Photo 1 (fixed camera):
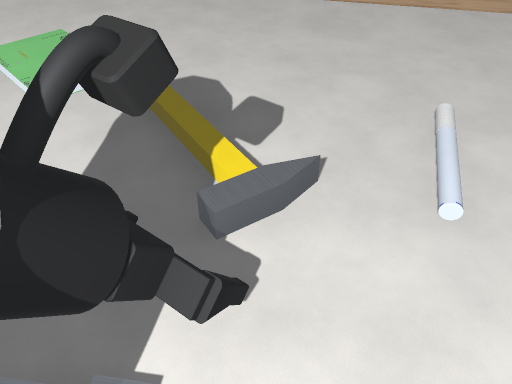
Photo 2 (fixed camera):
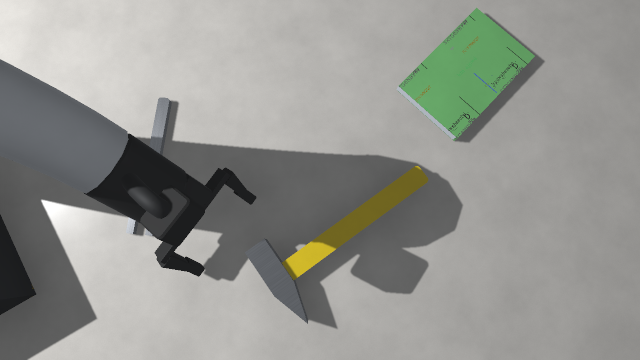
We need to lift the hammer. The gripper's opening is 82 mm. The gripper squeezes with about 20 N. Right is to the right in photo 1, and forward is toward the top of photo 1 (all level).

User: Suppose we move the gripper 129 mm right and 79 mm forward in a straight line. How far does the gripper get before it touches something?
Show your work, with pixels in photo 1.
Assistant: Path of the gripper's tip: (179, 254) to (365, 174)
Height above the table: 11 mm to 11 mm
After 58 mm, a finger hits the hammer at (197, 197).
Answer: About 58 mm
